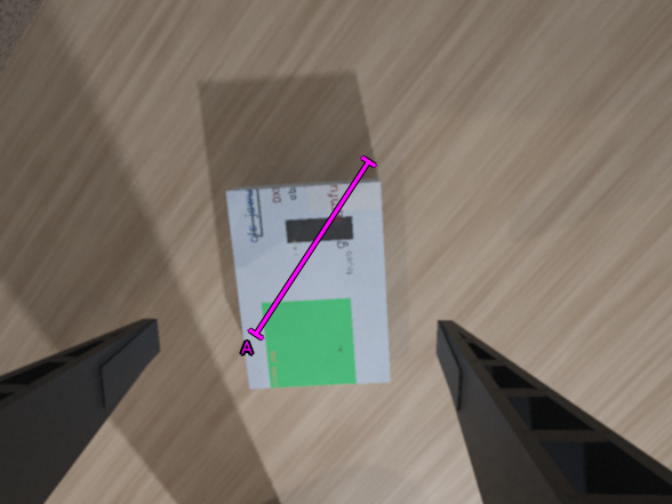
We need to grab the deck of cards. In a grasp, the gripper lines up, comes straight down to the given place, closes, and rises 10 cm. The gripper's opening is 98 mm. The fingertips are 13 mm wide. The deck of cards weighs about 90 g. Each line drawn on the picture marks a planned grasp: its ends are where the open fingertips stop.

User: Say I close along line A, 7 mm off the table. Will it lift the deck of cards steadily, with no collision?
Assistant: No
